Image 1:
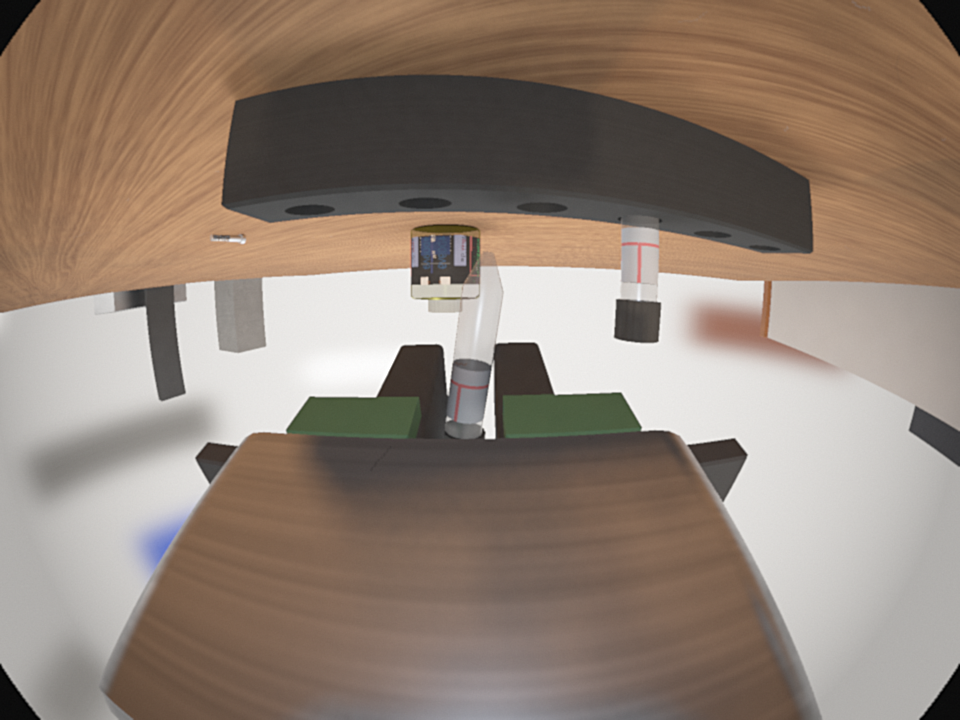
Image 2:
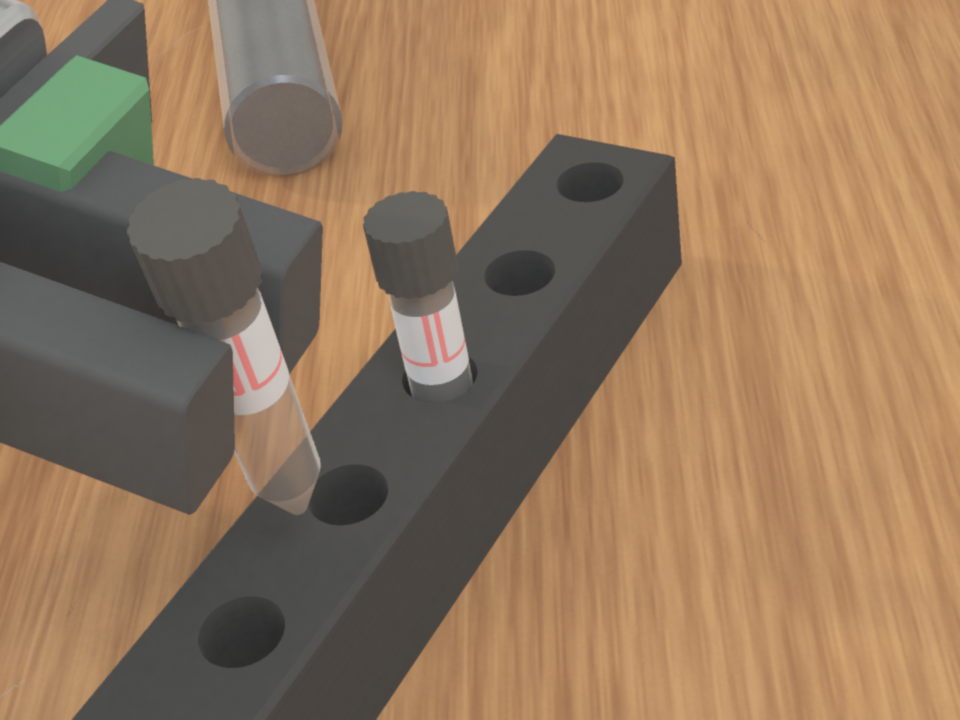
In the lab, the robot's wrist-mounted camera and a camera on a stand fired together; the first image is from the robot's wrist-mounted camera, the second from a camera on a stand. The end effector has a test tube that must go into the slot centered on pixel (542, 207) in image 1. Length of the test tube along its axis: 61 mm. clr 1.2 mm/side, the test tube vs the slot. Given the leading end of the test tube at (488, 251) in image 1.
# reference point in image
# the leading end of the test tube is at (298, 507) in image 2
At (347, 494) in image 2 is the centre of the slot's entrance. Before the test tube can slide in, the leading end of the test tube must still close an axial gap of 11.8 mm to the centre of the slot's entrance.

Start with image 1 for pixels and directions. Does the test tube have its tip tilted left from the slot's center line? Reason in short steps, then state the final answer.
Tip at (488, 251)
50 mm back along its center line: (463, 429)
If it were straight, that would be at (486, 436)
The difference has a component of 24.7 px left
At about 3.5 px/mm, that's 24.7 / 3.5 = 7.1 mm
Its rear end leans asin(7.1 / 50) = 8° that way, so its tip points right
Answer: no
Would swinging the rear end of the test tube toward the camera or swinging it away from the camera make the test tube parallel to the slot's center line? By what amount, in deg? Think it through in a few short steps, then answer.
Tip at (488, 251)
50 mm back along its center line: (463, 429)
If it were straight, that would be at (486, 436)
The difference has a component of 4.1 px away from the camera
At about 1.49 px/mm, that's 4.1 / 1.49 = 2.8 mm
Its rear end leans asin(2.8 / 50) = 3° that way, so its tip points toward the camera
Answer: toward, 3 deg
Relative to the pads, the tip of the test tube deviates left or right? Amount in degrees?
right, 9 deg
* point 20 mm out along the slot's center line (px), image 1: (541, 284)
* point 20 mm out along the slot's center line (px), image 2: (321, 404)
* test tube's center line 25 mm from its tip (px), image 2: (257, 405)
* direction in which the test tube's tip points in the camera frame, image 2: [0.13, 0.63, 0.77]
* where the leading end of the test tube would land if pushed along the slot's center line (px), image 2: (315, 558)
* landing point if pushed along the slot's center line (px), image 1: (488, 206)
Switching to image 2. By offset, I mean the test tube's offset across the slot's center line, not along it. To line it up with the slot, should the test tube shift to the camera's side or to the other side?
the other side
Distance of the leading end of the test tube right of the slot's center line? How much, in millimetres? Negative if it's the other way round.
-7.8
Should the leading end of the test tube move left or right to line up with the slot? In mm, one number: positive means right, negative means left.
7.8
